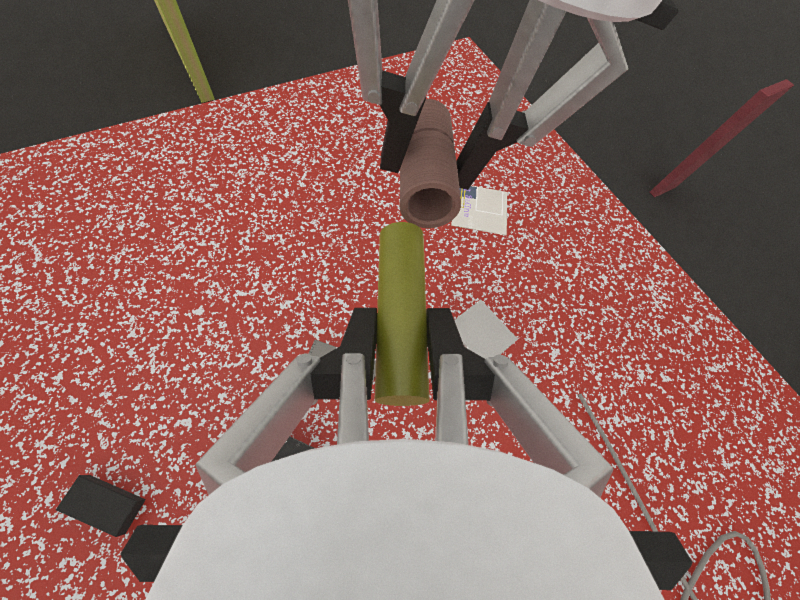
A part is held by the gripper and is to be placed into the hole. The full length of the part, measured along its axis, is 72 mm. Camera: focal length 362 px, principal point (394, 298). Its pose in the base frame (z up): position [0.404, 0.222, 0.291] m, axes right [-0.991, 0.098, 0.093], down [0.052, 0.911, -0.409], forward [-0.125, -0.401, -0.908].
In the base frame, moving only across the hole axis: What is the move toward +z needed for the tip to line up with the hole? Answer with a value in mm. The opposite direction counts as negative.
8.2
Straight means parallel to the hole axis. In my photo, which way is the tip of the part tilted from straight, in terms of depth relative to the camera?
Toward the camera
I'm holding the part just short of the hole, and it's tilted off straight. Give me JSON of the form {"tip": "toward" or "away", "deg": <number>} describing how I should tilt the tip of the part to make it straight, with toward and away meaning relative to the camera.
{"tip": "away", "deg": 5}
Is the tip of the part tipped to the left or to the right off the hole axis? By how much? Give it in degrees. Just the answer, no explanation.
0 degrees
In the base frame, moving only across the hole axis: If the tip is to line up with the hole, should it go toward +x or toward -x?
-x
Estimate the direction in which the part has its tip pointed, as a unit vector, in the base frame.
[-0.11, -0.99, -0.04]
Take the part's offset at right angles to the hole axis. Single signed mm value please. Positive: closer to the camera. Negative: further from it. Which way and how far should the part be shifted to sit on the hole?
6.2
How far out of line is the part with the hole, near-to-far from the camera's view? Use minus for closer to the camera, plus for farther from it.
+6.2 mm
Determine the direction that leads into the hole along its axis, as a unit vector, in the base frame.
[-0.12, -0.99, -0.12]
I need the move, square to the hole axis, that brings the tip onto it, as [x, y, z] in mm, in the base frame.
[-11.9, 0.4, 8.2]
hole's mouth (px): (430, 207)
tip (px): (401, 235)
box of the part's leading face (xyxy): [379, 222, 423, 248]
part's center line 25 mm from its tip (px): (401, 285)
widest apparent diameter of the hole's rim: 45 px
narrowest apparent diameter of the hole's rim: 33 px
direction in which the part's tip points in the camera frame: [0.01, -0.90, 0.44]
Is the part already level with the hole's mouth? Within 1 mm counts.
no
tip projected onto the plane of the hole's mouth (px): (401, 218)
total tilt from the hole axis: 5 degrees
